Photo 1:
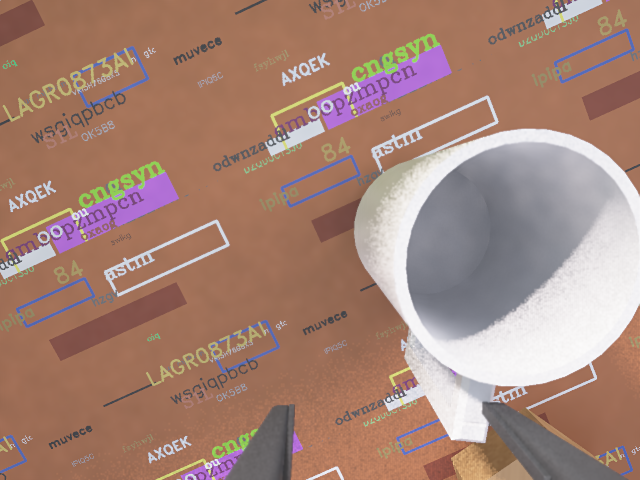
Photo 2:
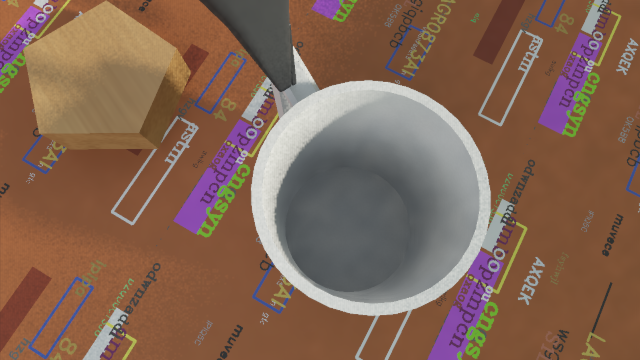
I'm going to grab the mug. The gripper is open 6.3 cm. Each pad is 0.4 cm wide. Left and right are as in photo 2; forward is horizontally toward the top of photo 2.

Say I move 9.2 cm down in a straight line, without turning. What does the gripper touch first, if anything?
The mug
